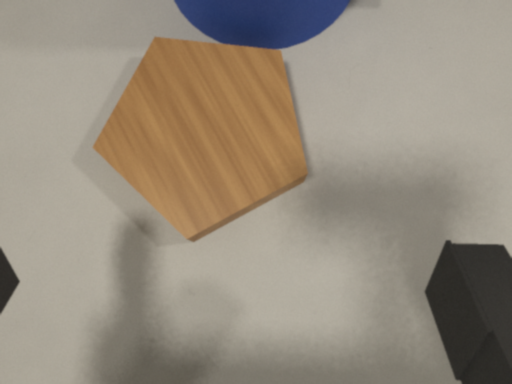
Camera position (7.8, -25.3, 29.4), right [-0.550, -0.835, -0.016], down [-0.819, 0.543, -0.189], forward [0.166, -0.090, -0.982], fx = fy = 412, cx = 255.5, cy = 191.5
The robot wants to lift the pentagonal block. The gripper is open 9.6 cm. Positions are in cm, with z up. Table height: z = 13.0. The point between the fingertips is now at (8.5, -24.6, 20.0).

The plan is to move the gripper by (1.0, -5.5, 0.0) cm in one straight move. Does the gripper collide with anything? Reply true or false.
false

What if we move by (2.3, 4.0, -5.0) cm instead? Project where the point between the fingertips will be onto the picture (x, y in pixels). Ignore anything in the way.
(98, 272)

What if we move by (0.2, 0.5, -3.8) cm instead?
(214, 269)

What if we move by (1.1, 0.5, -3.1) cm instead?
(196, 243)
